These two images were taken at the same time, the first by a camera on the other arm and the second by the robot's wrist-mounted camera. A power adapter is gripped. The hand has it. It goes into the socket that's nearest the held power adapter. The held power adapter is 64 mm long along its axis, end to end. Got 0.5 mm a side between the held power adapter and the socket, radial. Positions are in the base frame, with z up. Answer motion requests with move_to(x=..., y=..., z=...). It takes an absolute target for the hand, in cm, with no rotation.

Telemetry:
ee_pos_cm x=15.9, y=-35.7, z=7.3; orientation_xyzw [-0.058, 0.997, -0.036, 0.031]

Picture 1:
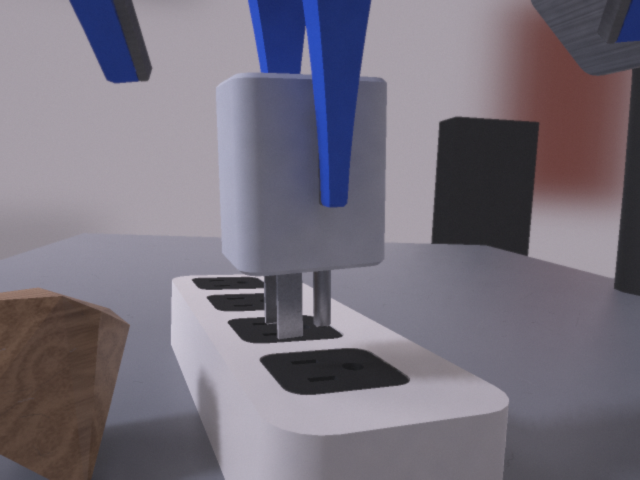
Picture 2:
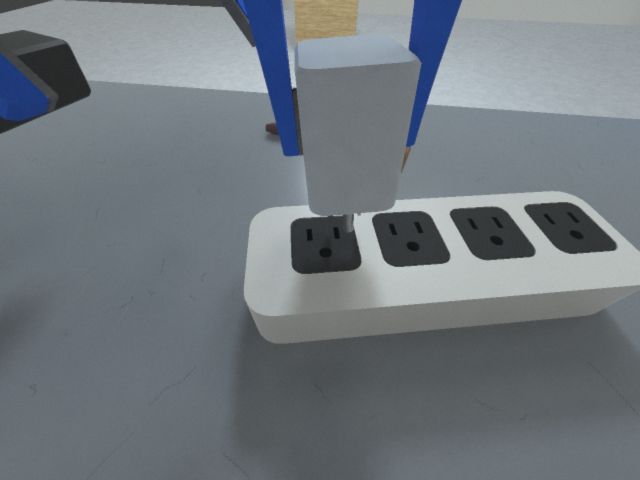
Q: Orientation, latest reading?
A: [-0.058, 0.997, -0.036, 0.031]
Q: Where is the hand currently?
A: x=15.9, y=-35.7, z=7.3
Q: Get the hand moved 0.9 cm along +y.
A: move_to(x=15.9, y=-34.8, z=7.3)
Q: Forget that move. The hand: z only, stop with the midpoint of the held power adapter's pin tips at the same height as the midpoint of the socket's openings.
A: move_to(x=15.9, y=-35.7, z=6.5)
